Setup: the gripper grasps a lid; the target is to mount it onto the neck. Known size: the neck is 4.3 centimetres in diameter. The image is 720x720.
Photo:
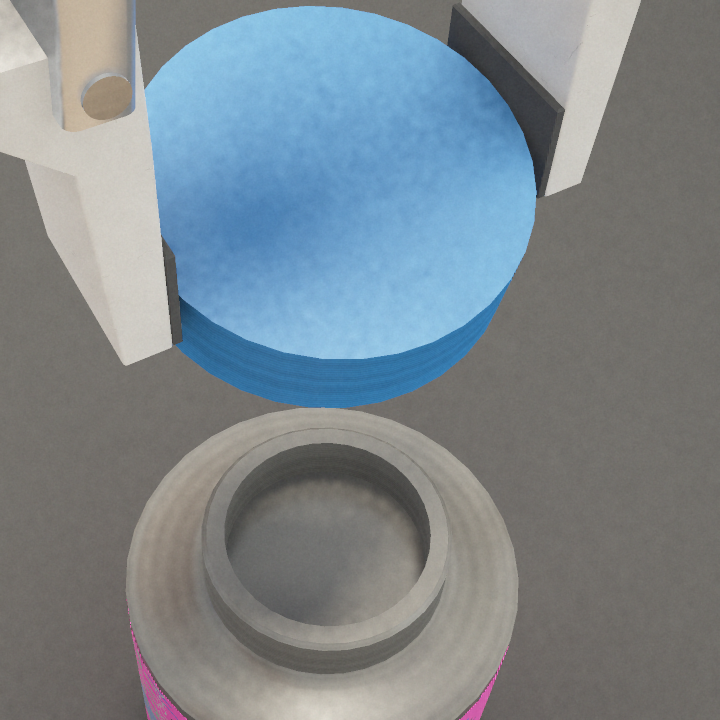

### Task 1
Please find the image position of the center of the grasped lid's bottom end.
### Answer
(320, 232)

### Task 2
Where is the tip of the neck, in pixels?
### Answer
(327, 530)

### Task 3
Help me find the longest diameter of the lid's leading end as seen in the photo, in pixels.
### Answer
383 px

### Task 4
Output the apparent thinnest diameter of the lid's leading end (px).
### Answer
328 px

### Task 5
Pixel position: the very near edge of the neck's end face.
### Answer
(319, 643)

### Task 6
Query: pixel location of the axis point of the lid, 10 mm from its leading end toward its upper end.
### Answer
(328, 190)

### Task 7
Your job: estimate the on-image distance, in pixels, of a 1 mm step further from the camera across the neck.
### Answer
5.2

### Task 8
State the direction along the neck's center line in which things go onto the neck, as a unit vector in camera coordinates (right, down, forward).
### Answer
[-0.07, 0.59, 0.80]

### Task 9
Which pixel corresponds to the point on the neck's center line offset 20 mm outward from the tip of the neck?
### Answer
(334, 468)

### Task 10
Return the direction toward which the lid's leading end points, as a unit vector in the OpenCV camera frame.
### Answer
[-0.13, 0.42, 0.90]

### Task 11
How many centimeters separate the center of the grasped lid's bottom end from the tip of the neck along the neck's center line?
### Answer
6.8 cm

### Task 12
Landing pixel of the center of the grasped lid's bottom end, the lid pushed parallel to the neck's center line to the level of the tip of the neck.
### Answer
(304, 496)

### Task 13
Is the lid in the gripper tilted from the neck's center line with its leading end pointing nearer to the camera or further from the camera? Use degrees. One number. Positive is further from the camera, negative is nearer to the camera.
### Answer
11

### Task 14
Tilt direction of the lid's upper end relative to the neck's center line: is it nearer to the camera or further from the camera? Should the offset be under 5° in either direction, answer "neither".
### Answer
Nearer

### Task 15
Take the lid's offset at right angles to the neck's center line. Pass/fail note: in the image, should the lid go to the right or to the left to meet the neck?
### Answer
To the right

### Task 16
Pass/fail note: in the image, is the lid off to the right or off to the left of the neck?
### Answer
Off to the left

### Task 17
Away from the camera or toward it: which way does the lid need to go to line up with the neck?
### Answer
toward

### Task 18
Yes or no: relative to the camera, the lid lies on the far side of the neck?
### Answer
Yes

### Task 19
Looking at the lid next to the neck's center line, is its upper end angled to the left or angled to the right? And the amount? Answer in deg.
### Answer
Right, 4°

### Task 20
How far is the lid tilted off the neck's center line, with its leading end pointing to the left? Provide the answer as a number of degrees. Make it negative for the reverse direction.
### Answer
4
